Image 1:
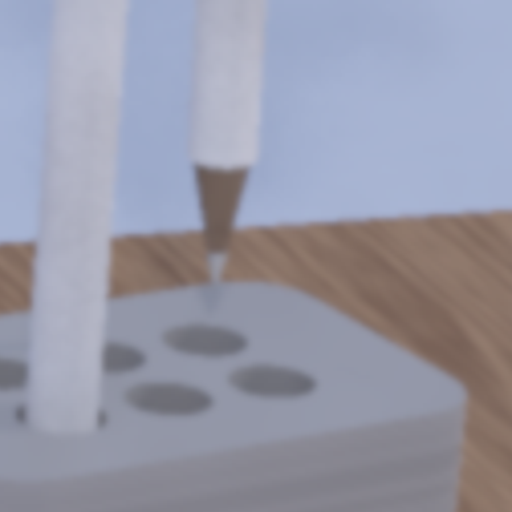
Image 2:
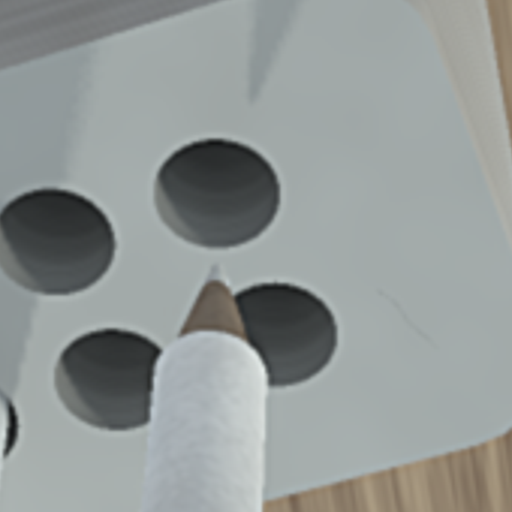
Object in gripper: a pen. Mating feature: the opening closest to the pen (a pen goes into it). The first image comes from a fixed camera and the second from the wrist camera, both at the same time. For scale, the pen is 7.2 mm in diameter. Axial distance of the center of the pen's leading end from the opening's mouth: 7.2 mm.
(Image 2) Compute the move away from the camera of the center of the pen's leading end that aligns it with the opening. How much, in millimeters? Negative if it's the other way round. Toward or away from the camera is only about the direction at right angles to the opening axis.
-2
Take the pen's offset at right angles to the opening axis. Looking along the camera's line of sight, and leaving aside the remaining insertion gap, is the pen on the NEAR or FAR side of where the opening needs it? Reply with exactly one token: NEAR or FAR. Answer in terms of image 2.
FAR
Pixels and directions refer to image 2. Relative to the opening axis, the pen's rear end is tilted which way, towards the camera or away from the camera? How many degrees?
0°
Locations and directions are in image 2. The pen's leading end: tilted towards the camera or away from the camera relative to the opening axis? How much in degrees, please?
0°
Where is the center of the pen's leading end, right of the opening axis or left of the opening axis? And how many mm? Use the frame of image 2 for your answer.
0 mm
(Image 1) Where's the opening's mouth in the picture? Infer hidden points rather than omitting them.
[204, 340]
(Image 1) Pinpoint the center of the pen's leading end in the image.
[215, 281]
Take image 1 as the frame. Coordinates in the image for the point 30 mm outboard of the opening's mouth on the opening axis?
[226, 67]
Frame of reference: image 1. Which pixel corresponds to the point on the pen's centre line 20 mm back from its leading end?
[225, 98]
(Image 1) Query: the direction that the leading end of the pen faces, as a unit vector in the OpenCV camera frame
[-0.05, 0.96, 0.26]
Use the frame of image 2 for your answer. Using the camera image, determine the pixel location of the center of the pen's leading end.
[217, 267]
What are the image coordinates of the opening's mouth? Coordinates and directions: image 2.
[216, 194]
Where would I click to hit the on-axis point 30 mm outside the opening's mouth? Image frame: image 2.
[209, 442]
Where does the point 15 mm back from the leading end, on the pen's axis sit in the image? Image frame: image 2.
[209, 390]
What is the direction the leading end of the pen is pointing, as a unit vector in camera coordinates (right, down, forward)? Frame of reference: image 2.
[0.13, -0.42, 0.90]
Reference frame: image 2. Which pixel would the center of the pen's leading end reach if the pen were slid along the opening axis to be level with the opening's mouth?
[219, 214]
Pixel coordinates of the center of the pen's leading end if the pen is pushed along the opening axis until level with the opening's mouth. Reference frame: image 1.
[210, 346]
